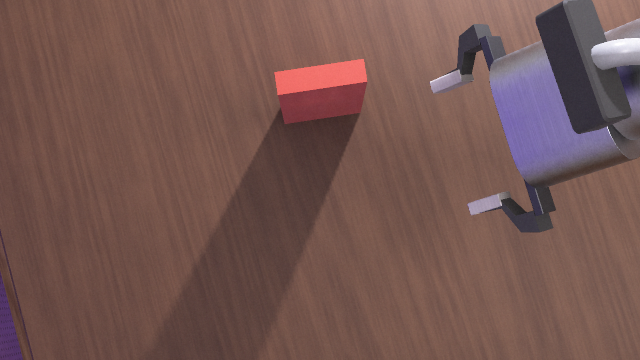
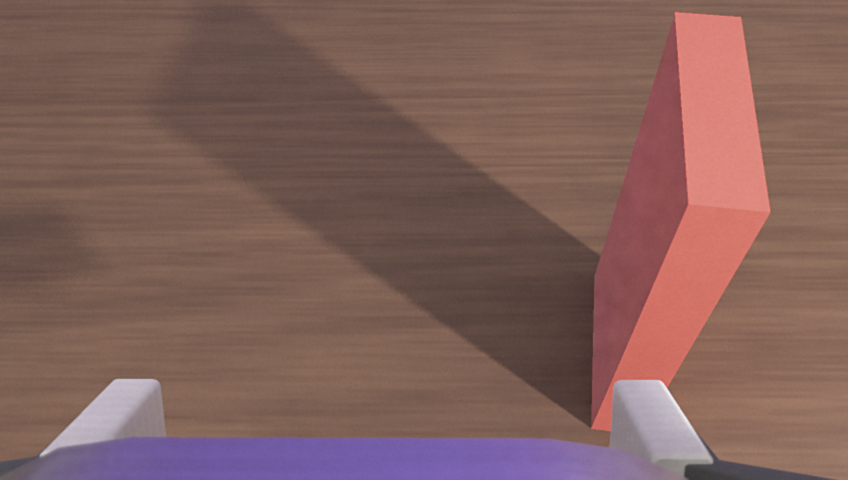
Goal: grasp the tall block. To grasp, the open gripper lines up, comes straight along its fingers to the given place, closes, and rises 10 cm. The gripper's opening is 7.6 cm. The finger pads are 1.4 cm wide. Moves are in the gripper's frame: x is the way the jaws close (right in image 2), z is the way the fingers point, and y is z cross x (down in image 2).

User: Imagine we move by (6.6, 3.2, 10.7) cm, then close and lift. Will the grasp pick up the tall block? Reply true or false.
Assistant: true

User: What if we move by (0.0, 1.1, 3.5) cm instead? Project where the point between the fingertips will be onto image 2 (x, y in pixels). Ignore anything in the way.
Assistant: (399, 389)

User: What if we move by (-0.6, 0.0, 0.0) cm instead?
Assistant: (350, 423)
